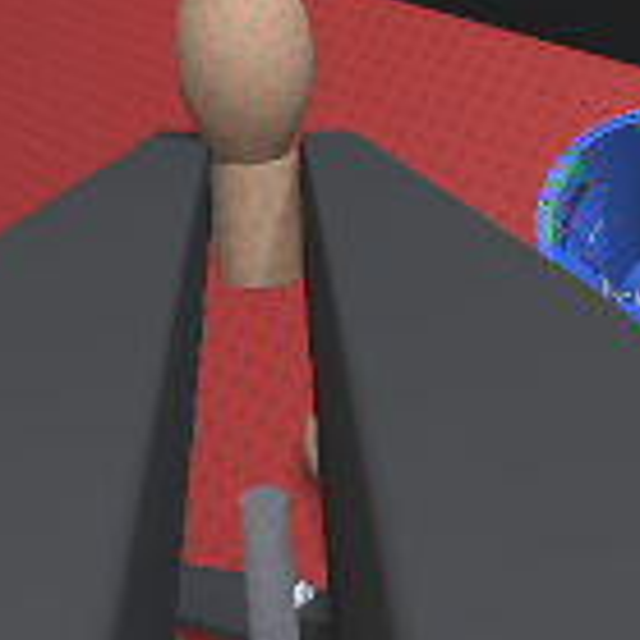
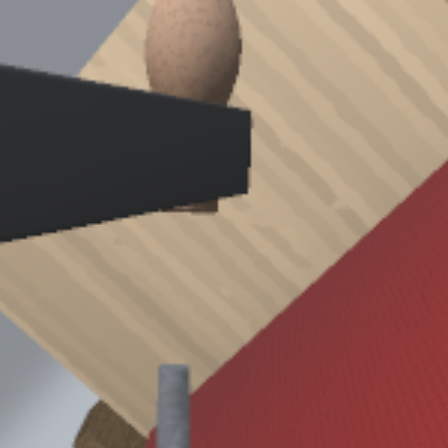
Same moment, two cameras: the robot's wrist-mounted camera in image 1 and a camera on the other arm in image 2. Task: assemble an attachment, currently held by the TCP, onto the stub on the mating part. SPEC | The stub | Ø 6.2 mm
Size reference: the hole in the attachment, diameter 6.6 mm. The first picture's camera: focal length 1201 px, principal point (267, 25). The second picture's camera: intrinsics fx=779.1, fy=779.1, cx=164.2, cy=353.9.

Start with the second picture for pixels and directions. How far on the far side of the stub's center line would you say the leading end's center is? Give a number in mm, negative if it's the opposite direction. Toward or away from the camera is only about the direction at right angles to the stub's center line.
-1.6

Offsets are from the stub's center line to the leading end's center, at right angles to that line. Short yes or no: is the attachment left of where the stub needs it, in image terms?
No

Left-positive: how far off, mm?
-2.2 mm

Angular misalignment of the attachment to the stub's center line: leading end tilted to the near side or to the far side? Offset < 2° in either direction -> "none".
none

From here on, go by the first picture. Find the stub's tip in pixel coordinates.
(262, 498)

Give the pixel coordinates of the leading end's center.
(263, 275)

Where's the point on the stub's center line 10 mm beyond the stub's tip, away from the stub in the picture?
(255, 425)

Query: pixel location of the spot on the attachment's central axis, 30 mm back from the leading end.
(241, 41)

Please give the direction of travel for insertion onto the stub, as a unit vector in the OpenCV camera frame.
[0.08, 0.99, 0.13]

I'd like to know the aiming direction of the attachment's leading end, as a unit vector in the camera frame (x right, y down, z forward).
[0.09, 0.99, 0.11]

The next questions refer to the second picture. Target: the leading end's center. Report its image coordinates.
(188, 211)

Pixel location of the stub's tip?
(174, 366)

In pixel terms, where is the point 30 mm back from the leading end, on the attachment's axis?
(193, 40)

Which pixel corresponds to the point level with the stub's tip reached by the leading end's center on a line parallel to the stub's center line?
(185, 368)

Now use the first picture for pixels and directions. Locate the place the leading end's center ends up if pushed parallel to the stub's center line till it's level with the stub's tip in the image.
(282, 493)
